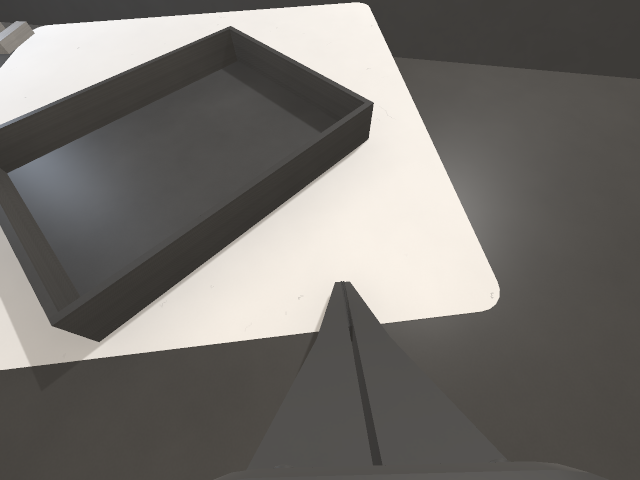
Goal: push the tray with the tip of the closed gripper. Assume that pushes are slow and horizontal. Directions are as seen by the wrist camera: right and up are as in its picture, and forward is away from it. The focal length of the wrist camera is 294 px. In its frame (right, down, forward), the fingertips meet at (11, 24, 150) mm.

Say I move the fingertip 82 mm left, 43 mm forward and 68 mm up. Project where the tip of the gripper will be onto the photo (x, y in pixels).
(212, 173)

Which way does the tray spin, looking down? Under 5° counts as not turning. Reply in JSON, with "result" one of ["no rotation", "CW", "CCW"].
{"result": "no rotation"}
